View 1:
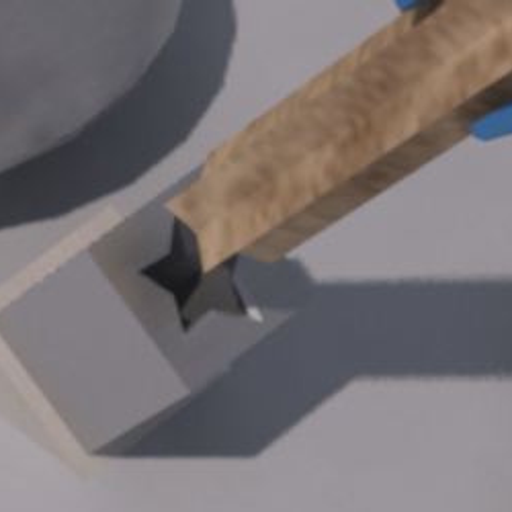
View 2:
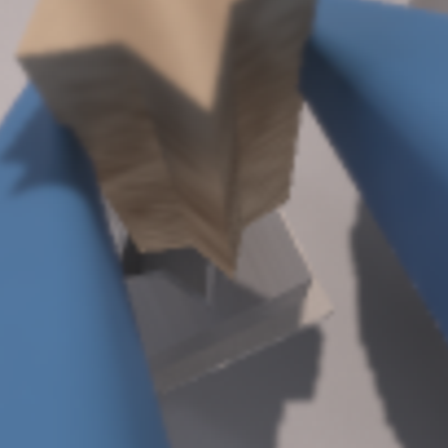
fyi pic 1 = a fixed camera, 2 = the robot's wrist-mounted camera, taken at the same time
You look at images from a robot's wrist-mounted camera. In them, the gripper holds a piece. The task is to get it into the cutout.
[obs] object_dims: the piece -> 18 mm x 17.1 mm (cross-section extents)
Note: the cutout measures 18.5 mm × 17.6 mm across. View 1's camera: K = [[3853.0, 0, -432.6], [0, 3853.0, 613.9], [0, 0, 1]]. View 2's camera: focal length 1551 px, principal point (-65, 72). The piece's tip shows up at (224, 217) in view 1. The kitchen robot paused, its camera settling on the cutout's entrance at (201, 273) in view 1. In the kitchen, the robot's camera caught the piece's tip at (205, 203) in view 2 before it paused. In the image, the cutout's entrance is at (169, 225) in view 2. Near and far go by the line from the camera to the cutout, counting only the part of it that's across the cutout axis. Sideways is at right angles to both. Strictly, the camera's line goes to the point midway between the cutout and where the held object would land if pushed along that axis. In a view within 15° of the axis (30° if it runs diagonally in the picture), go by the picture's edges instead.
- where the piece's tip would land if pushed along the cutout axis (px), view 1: (186, 242)
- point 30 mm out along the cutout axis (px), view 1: (302, 206)
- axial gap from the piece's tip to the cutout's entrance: 11.6 mm
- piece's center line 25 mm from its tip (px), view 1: (310, 158)
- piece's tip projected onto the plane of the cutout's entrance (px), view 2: (208, 216)
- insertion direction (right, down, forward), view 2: [0.20, 0.22, 0.96]
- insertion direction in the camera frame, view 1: [-0.31, 0.22, 0.92]
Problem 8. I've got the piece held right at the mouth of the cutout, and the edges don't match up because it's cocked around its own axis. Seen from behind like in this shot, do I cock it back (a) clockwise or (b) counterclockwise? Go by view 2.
b
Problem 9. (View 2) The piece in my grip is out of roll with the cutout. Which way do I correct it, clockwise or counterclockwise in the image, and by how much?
Counterclockwise, by 7°.
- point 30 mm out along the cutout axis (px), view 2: (154, 189)
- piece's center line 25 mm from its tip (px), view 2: (198, 168)
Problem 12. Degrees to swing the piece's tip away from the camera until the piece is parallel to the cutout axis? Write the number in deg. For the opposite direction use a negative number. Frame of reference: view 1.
0
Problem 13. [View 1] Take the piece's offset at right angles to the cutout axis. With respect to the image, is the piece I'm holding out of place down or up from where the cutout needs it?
up
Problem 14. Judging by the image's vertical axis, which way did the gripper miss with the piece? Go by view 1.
Up
